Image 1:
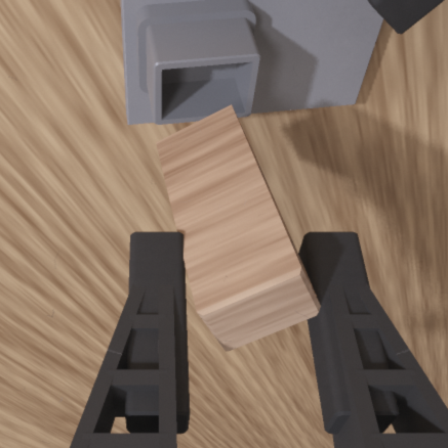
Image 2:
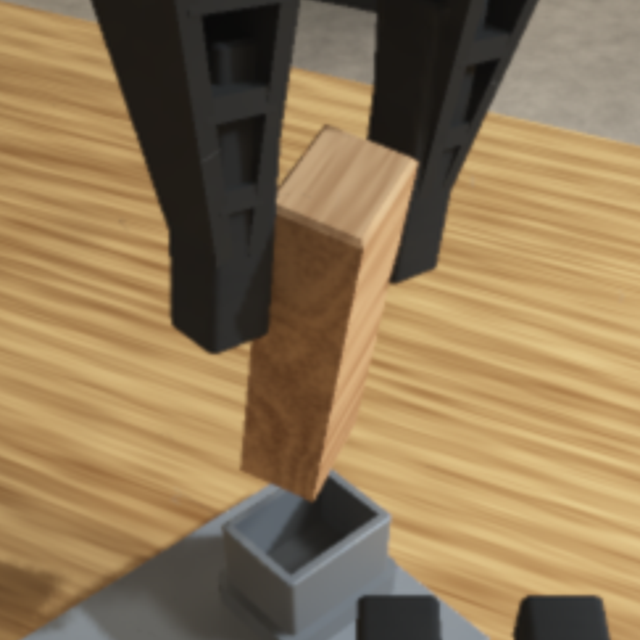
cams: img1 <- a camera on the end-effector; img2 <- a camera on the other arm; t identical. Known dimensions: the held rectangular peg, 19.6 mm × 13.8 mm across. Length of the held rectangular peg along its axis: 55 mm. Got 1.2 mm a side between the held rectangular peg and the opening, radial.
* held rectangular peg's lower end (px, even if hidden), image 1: (204, 143)
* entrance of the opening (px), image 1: (205, 92)
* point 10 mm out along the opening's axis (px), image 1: (212, 120)
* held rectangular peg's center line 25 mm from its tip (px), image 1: (226, 208)
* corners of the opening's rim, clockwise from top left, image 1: (161, 69), (253, 61), (245, 112), (161, 120)
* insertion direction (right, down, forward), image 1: [-0.13, -0.81, 0.58]
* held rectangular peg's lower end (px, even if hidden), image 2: (298, 449)
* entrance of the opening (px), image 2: (306, 520)
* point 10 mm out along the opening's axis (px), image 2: (305, 481)
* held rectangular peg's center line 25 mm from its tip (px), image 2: (315, 347)
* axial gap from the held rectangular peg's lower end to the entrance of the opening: 13.1 mm
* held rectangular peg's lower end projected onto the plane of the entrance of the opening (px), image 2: (300, 501)
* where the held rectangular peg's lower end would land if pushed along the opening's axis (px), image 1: (195, 106)

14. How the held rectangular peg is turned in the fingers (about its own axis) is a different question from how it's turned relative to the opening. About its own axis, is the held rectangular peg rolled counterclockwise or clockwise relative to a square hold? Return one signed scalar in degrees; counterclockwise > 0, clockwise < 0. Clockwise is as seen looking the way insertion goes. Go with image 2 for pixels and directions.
26

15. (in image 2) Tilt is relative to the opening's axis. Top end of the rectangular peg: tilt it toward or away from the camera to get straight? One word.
away

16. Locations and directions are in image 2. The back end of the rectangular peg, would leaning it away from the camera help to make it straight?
Yes

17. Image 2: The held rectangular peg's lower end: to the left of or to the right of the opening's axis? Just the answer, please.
left

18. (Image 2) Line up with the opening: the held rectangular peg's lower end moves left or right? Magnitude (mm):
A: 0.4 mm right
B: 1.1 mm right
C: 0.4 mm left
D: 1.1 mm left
B

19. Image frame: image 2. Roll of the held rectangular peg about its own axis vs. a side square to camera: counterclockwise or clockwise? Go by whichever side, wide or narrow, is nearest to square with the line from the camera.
clockwise

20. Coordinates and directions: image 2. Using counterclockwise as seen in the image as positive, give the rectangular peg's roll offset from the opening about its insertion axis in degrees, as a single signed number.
25

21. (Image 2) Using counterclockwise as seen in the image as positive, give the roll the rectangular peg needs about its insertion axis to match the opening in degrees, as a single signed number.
-25

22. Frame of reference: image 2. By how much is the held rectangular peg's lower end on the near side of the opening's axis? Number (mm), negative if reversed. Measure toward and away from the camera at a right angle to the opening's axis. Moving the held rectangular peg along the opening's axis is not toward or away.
-4.9

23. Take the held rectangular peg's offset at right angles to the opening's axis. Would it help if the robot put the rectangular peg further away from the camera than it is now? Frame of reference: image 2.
No

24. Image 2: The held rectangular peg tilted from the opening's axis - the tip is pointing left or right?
left

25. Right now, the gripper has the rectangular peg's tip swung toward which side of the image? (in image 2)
Left

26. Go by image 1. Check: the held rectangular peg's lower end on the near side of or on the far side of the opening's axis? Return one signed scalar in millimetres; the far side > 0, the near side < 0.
3.7

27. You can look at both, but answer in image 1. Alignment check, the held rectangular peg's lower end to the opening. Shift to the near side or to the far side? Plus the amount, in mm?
3.7 mm to the near side
